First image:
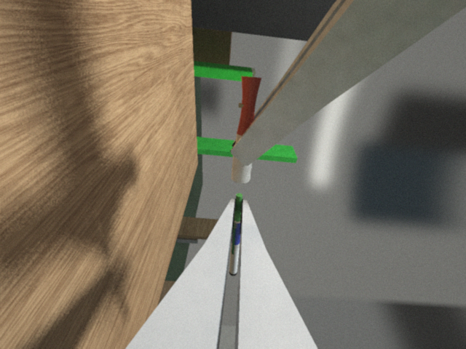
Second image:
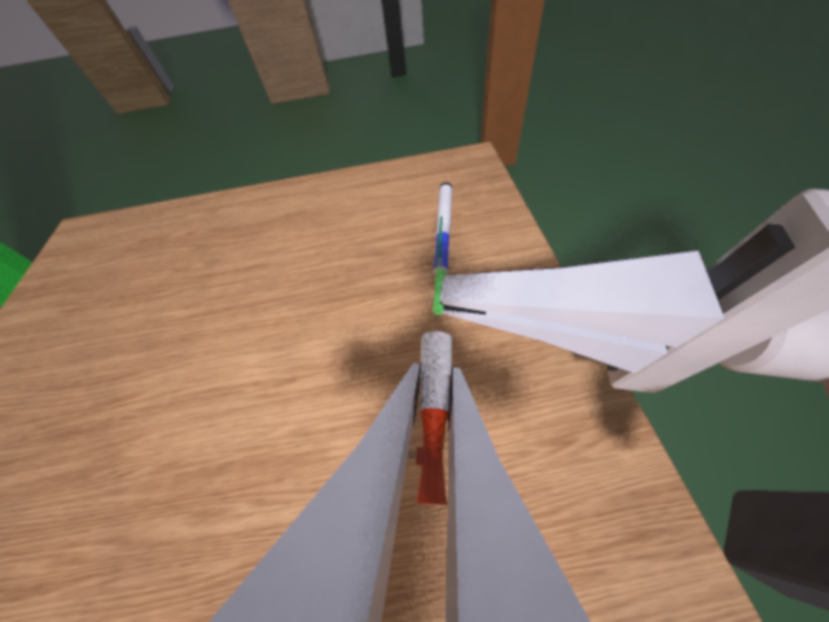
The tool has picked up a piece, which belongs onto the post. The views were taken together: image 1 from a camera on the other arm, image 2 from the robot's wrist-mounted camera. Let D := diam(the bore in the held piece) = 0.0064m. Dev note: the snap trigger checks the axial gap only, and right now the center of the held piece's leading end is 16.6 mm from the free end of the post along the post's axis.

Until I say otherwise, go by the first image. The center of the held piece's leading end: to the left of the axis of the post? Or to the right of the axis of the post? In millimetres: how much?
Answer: 0.1 mm left
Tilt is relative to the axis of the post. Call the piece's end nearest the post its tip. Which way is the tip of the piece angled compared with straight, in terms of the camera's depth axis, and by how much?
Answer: Away from the camera, 2°
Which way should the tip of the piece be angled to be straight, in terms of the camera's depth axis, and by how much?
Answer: Toward the camera, 2°
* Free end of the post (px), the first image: [239, 194]
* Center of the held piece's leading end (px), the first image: [240, 178]
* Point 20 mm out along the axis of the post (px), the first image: [240, 175]
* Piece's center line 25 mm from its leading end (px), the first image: [243, 151]
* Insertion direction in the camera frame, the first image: [-0.05, 0.89, 0.45]
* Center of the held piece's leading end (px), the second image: [436, 338]
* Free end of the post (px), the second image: [438, 311]
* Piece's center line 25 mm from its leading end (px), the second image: [435, 381]
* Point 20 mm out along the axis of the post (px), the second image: [436, 343]
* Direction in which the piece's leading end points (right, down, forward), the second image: [0.06, -0.85, 0.53]
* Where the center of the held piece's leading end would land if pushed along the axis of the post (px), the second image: [438, 312]
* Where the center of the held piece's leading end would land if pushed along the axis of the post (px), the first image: [239, 194]
